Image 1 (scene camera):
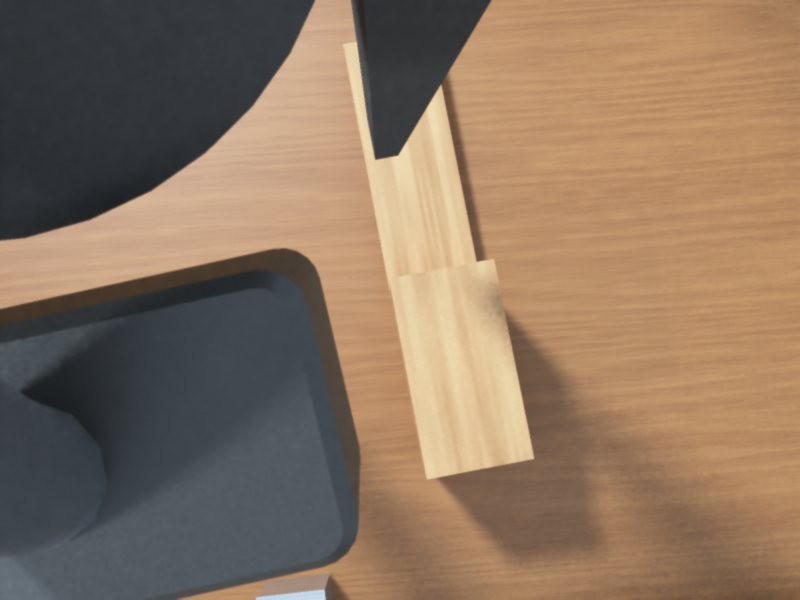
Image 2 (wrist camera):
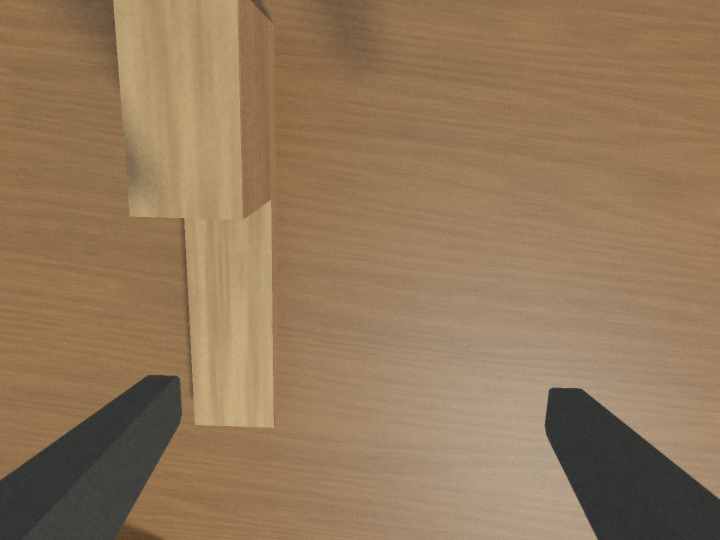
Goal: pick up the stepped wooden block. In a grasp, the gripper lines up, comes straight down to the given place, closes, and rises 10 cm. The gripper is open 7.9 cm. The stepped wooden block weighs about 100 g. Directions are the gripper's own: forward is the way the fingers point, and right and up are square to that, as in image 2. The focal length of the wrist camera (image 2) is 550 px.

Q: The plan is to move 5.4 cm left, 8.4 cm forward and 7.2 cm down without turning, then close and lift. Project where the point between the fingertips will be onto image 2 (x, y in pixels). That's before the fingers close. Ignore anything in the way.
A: (225, 460)

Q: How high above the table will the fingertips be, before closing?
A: 3.2 cm

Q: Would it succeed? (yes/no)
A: no
